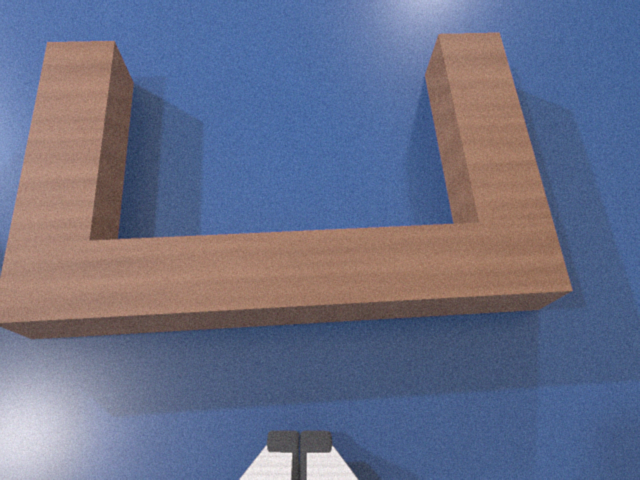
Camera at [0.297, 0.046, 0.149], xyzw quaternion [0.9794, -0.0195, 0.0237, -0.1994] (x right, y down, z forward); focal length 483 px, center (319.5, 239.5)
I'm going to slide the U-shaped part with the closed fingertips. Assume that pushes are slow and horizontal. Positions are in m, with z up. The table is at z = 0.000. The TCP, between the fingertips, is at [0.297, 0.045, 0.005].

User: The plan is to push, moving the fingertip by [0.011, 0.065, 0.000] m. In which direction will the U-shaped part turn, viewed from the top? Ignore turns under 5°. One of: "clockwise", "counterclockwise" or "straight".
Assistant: counterclockwise
